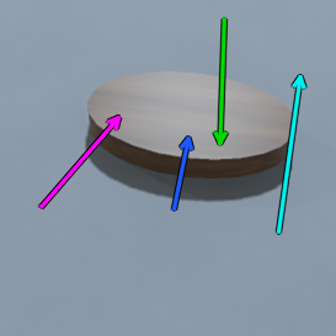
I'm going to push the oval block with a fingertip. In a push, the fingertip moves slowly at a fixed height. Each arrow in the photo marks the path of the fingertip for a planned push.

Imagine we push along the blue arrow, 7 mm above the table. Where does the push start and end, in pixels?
From (174, 209) to (188, 138)

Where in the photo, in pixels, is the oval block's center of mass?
(190, 124)

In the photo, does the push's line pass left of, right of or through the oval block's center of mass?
Through it

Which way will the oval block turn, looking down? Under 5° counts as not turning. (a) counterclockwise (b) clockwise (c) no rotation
c
